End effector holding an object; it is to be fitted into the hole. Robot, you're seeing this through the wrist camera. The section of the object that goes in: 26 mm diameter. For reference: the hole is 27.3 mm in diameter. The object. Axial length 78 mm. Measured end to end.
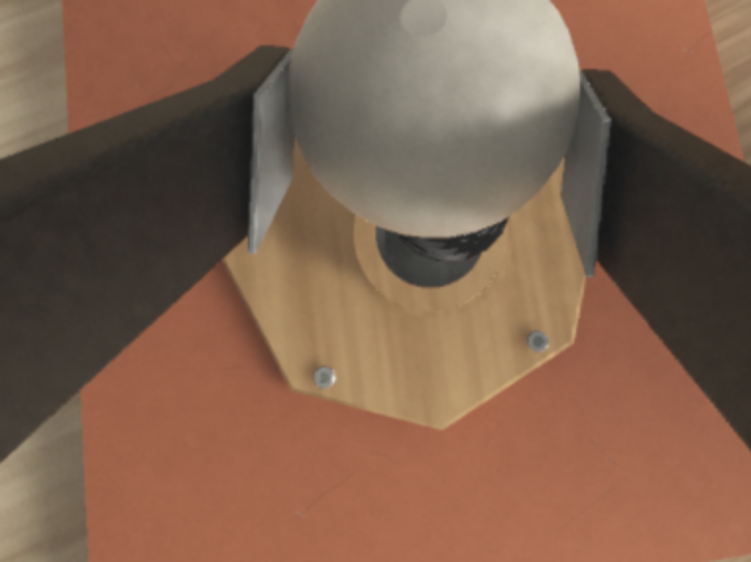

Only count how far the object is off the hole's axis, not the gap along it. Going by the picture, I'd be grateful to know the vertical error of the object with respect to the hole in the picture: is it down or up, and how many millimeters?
Up, 3 mm
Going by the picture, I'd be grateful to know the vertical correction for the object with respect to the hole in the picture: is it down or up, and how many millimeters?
Down, 3 mm
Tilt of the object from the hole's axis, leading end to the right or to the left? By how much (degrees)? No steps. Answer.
1 degree right
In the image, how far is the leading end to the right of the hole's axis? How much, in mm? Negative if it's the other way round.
6
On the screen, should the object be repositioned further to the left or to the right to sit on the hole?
It should be repositioned further to the left.
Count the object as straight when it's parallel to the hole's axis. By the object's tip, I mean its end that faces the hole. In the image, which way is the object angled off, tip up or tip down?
Tip down
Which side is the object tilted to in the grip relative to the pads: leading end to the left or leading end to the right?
right
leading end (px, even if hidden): (450, 204)
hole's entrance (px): (430, 230)
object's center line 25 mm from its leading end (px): (444, 159)
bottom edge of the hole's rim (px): (430, 288)
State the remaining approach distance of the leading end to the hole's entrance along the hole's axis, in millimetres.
Hard to tell when looking along the axis: probably 26 to 52 mm. A look from the side would help.
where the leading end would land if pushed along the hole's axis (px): (455, 218)
